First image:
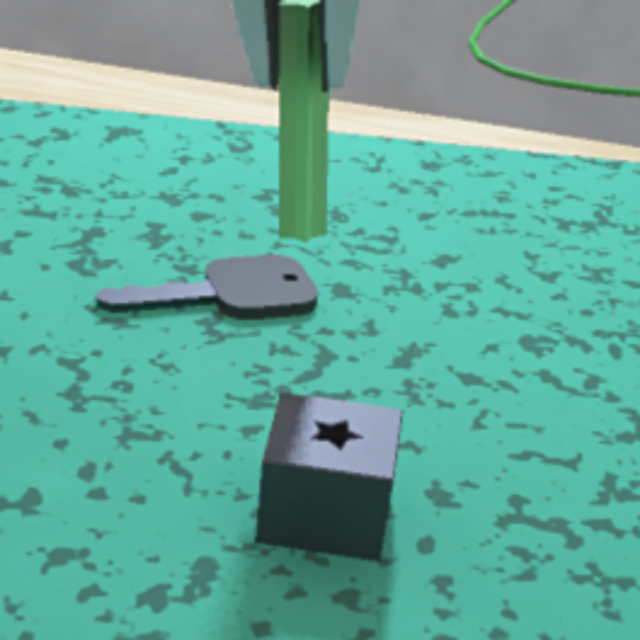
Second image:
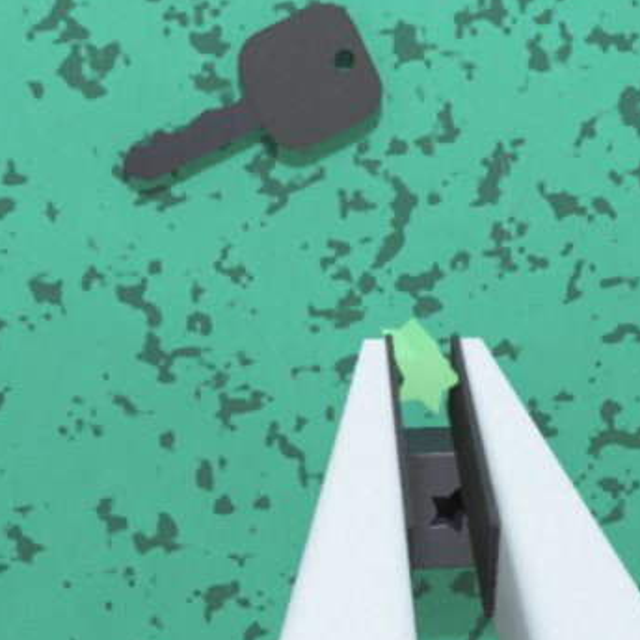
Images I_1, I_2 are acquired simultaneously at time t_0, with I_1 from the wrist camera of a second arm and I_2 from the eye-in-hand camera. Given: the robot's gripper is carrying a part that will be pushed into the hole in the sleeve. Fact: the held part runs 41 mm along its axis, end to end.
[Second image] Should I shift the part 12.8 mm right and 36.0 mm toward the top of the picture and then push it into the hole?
Not yet. That move goes the wrong way. Swing the part's tail end 5° right and 5° toward the bottom of the picture, pivoting on its leading end. Shift the part 12.8 mm right and 36.0 mm toward the bottom of the picture. Then guide it straight in.
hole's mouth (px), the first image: [335, 433]
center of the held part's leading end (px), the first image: [301, 234]
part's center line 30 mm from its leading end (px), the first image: [302, 69]
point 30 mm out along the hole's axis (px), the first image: [354, 282]
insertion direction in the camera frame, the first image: [-0.08, 0.75, 0.66]
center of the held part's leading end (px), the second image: [403, 345]
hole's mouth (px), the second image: [452, 511]
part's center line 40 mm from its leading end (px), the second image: [424, 377]
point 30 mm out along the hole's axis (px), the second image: [490, 573]
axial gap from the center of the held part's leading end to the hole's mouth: 19.6 mm
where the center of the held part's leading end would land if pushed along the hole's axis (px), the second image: [386, 324]
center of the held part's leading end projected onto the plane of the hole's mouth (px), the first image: [292, 325]

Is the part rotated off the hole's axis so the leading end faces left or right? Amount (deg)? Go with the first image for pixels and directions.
right, 5°

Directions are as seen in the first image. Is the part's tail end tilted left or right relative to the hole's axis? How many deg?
left, 5°
